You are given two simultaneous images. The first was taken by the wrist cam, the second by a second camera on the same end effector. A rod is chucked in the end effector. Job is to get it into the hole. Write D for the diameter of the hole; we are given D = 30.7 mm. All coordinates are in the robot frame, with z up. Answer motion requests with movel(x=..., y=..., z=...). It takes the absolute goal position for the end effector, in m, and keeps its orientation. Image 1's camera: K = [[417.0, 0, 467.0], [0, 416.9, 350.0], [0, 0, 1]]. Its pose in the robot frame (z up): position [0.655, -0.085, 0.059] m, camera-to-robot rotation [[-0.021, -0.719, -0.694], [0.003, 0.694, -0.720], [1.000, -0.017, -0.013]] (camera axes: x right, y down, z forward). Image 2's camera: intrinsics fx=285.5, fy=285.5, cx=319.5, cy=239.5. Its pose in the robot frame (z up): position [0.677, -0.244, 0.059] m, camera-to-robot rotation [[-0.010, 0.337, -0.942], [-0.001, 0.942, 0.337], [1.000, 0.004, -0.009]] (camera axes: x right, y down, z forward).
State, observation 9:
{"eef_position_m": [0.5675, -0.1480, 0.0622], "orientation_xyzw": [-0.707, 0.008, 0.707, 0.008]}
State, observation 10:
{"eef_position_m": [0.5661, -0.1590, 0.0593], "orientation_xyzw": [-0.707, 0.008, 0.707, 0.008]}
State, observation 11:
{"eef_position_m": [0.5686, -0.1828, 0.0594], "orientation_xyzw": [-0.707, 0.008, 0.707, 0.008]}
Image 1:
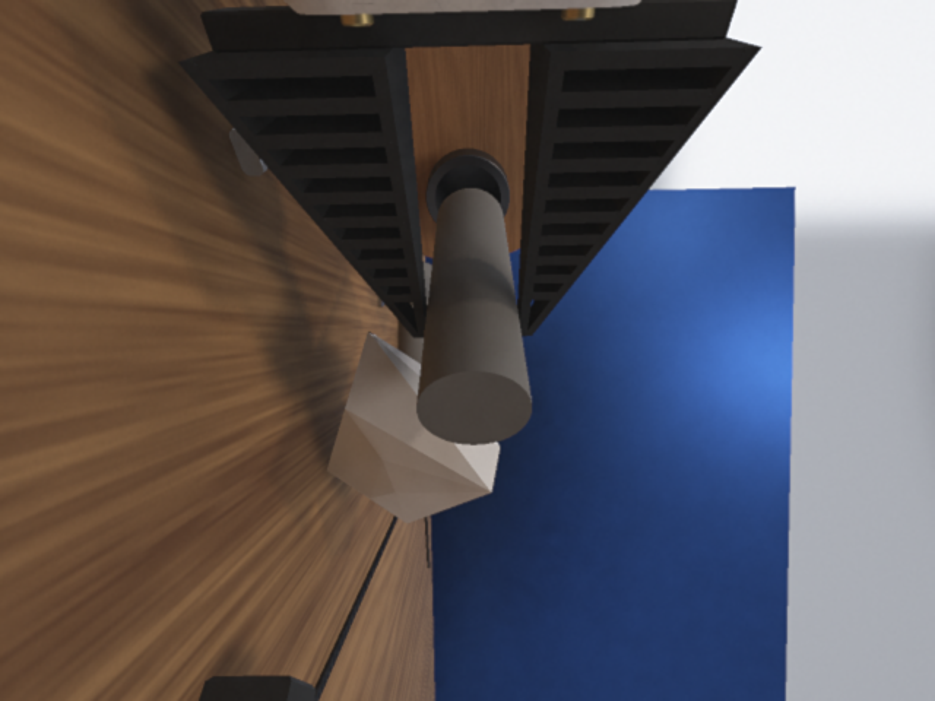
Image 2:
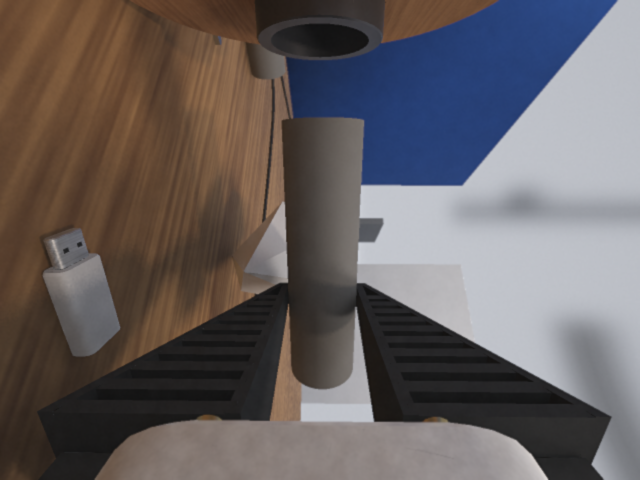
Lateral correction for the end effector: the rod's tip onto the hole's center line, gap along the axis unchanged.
movel(x=0.5684, y=-0.1828, z=0.0584)
